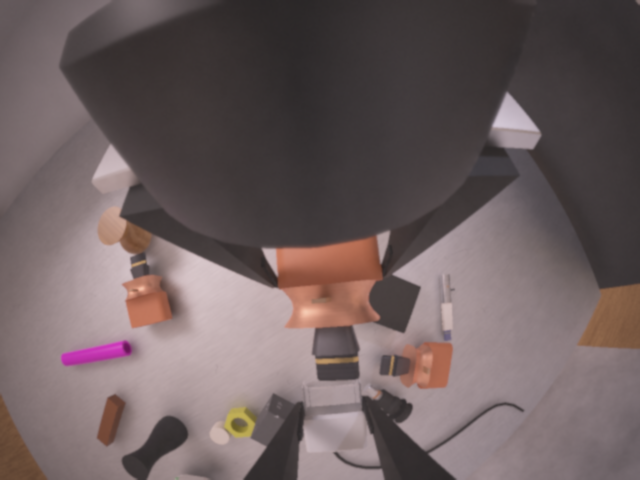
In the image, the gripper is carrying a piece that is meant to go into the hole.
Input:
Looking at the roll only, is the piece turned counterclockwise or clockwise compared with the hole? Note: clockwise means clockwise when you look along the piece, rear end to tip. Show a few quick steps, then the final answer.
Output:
Across its tip, its midline runs from (318, 379) to (358, 378)
Matched to the hole, that would run from (318, 380) to (358, 376)
So it's rolled about 12° clockwise
Answer: Clockwise

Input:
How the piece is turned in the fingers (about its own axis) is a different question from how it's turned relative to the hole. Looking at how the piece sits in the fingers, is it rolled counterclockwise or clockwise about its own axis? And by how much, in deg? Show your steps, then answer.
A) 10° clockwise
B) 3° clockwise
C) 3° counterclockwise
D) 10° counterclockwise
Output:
Across its tip, its midline runs from (318, 379) to (358, 378)
Square in the fingers, that would run from (318, 380) to (358, 376)
So it's rolled about 10° clockwise
Answer: A

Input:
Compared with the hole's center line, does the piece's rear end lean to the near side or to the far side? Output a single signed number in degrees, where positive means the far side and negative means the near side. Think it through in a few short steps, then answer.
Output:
If it were straight, the piece would be seen about 72° from end-on
It's seen about 72° from end-on
Its rear end leans 72 - 72 = 0°
Answer: 0

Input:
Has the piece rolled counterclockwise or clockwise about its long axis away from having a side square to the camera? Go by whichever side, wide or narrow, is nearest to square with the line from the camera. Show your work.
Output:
Across its tip, its midline runs from (318, 379) to (358, 378)
Square to the camera, that would run from (318, 380) to (358, 376)
So it's rolled about 11° clockwise
Answer: Clockwise

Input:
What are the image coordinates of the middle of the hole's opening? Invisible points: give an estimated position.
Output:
(331, 382)

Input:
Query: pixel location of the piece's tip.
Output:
(338, 378)

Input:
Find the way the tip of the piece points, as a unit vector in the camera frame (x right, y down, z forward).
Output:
[0.09, 0.98, -0.20]

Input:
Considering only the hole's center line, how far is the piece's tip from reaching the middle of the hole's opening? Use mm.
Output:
2.9 mm

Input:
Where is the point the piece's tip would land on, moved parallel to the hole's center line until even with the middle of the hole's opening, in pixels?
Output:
(338, 384)

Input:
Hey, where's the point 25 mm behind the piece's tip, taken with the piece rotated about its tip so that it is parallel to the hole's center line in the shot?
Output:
(334, 334)
